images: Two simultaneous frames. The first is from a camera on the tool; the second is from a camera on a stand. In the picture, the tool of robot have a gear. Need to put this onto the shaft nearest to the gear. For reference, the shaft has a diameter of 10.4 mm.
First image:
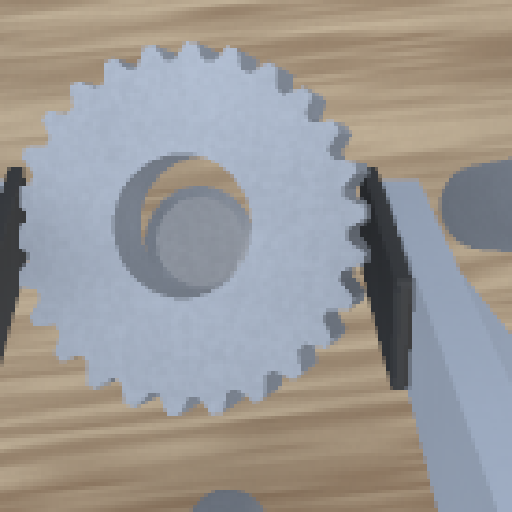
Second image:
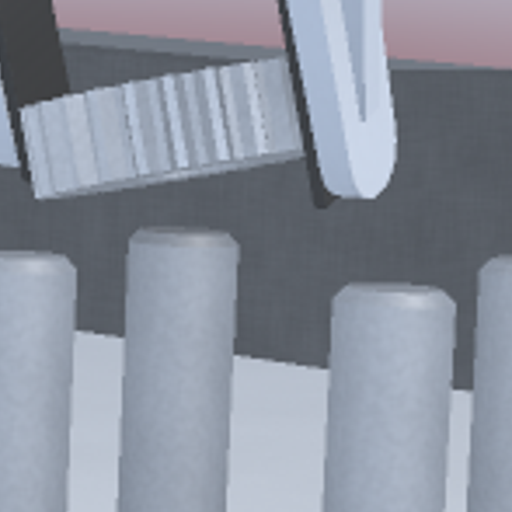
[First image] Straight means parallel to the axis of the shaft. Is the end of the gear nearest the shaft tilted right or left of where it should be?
right
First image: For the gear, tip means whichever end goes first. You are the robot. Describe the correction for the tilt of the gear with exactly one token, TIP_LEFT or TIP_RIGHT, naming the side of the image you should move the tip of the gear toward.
TIP_LEFT
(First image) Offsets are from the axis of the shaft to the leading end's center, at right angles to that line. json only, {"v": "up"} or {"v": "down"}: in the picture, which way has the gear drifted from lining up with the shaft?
{"v": "up"}
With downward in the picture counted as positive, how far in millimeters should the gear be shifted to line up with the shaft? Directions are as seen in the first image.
+2 mm
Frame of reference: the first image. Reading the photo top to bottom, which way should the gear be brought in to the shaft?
Toward the bottom
